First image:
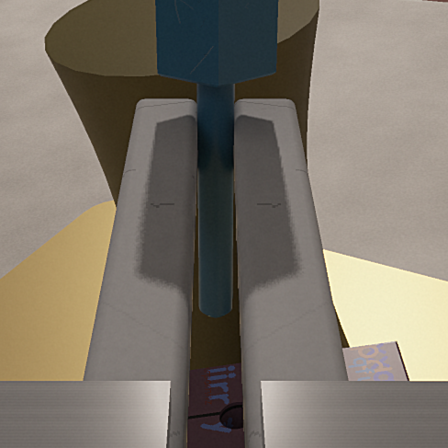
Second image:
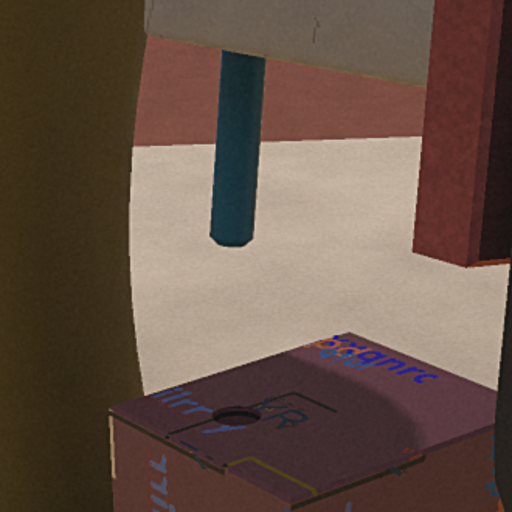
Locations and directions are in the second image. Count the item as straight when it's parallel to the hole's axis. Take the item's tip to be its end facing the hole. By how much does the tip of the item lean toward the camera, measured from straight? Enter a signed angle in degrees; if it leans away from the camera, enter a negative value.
7°
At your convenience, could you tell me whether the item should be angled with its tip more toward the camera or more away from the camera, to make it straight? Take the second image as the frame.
Away
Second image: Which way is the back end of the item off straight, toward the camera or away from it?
Away from the camera, by 7°.
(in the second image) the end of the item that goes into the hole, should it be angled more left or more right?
right
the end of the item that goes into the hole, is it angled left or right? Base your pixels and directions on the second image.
left
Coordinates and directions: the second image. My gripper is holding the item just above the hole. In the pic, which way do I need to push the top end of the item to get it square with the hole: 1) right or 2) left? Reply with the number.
2
